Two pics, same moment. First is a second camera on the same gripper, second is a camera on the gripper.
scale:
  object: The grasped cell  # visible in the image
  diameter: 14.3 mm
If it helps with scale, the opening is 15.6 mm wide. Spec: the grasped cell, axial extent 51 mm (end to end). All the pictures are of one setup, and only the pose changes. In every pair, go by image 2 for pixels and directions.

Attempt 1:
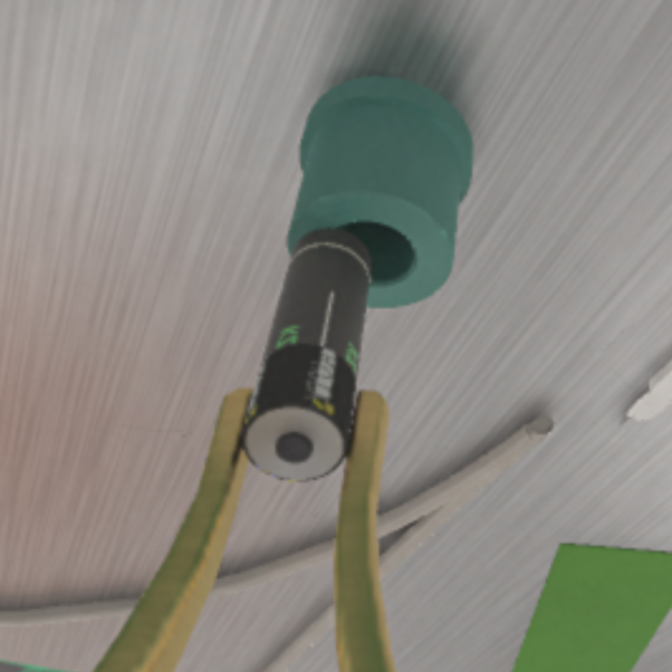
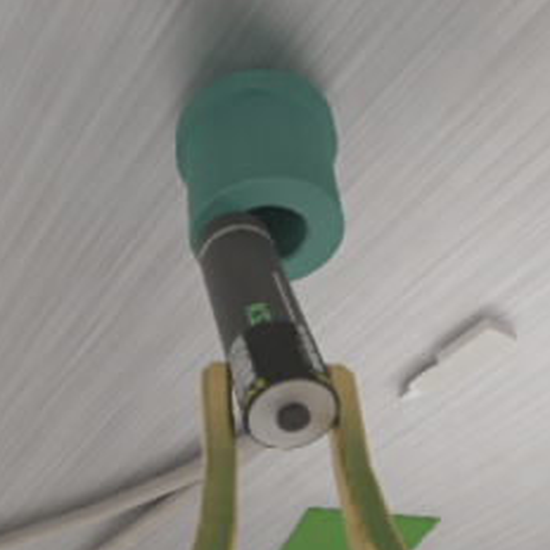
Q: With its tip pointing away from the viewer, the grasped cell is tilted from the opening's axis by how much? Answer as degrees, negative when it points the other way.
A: +15
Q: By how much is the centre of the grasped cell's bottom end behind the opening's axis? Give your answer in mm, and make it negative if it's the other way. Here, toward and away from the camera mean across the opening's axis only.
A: -1.3
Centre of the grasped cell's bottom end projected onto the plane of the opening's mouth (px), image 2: (231, 236)
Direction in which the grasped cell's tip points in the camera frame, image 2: [-0.09, -0.56, 0.82]
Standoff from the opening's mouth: 2.0 mm

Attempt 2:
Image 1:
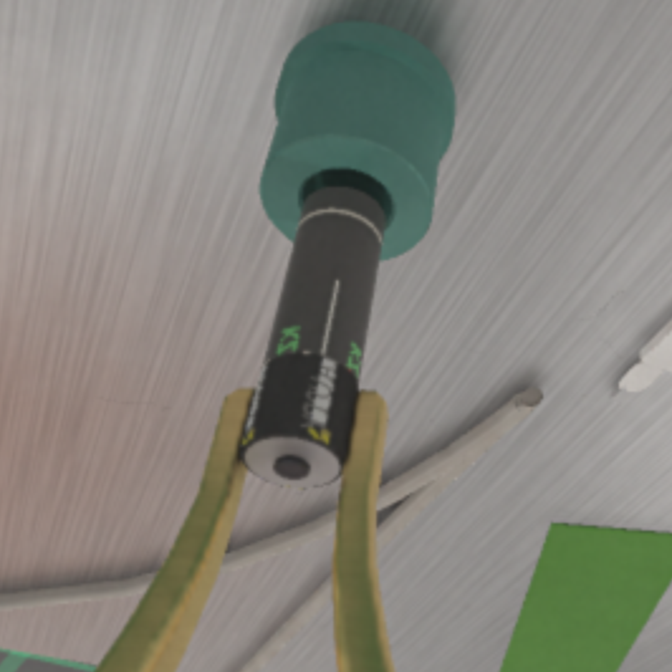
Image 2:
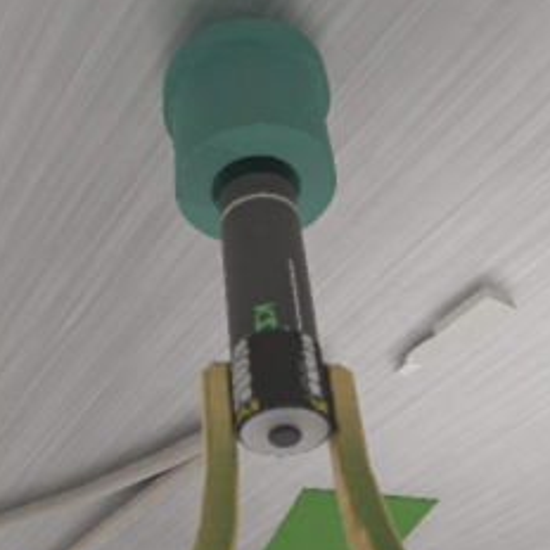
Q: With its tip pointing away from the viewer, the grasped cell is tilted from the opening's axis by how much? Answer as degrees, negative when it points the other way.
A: 0
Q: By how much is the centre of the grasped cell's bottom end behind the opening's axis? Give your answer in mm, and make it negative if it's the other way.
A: 0.0
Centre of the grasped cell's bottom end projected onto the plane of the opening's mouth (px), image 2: (255, 189)
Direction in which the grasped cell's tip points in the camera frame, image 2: [0.00, -0.76, 0.64]
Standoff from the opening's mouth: 2.9 mm

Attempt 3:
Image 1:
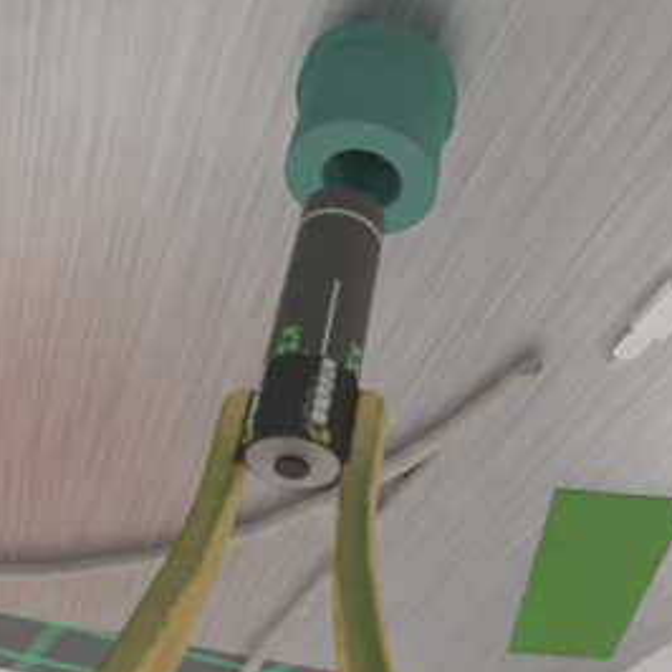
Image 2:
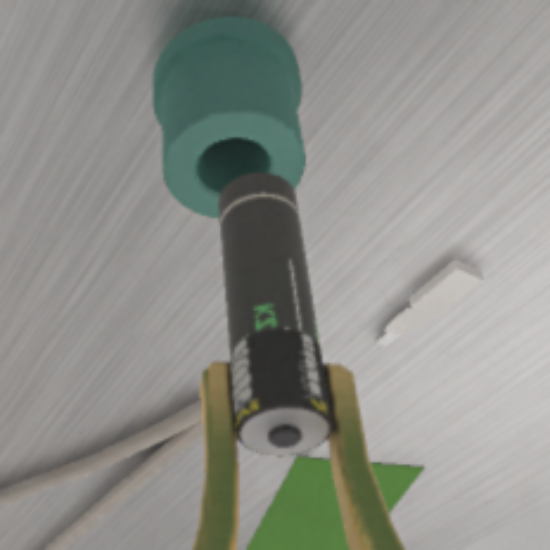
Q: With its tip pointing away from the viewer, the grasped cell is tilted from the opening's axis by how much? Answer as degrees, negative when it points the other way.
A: 0
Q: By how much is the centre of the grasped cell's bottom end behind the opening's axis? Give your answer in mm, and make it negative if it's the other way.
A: -11.2
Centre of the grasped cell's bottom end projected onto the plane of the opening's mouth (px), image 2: (247, 124)
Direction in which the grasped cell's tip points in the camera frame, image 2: [0.00, -0.76, 0.64]
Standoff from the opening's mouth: 22.3 mm

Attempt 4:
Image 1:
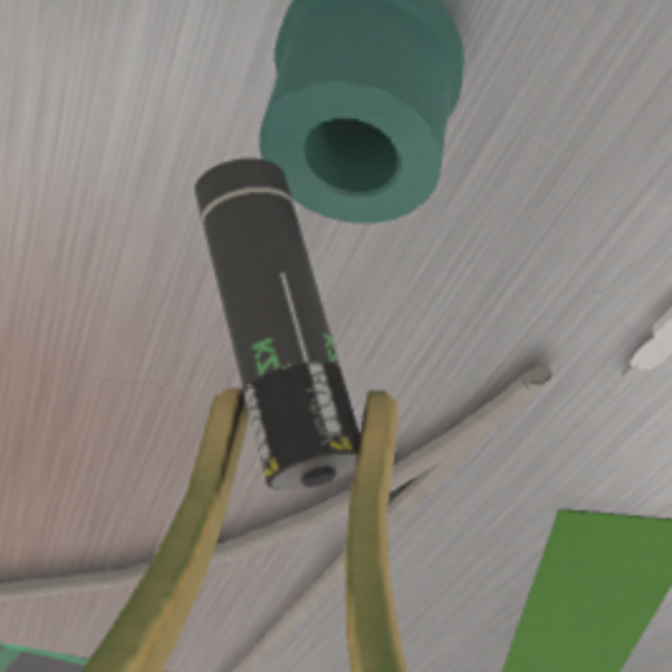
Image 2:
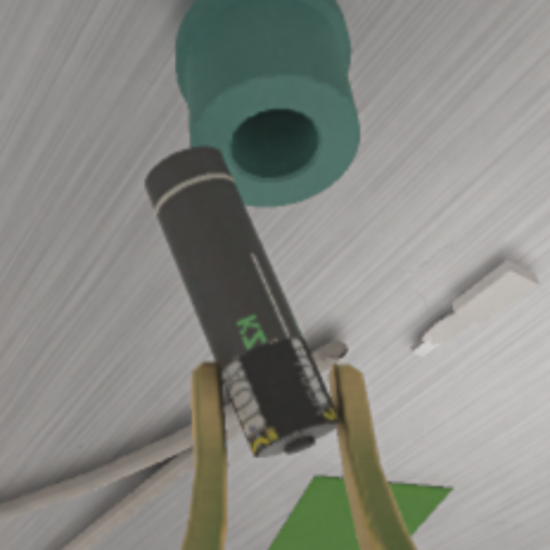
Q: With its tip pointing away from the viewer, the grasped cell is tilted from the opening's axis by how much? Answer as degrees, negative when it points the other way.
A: -22
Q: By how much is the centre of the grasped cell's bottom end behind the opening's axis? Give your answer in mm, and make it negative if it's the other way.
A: -3.4
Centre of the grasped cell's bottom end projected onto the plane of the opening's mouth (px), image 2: (181, 142)
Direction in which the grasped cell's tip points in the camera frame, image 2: [-0.33, -0.88, 0.35]
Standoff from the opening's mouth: 7.3 mm
